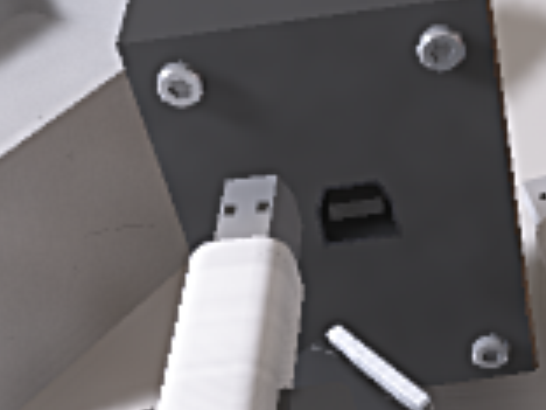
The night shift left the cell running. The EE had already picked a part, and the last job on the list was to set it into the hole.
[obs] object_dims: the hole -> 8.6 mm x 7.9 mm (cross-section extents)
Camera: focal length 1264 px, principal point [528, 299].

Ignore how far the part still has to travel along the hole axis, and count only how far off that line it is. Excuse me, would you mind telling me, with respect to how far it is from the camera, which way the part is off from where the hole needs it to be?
Too near the camera

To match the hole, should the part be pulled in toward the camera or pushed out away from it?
Pushed out

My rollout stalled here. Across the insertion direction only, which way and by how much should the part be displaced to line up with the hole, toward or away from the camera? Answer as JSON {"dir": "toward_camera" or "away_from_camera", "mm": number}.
{"dir": "away_from_camera", "mm": 6}

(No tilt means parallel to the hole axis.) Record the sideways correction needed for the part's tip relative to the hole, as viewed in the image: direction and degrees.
Left, 2°

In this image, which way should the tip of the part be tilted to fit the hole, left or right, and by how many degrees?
Left, 2 degrees

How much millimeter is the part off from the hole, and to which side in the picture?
11 mm to the left

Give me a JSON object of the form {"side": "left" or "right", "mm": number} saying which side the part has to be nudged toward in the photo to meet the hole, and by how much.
{"side": "right", "mm": 11}
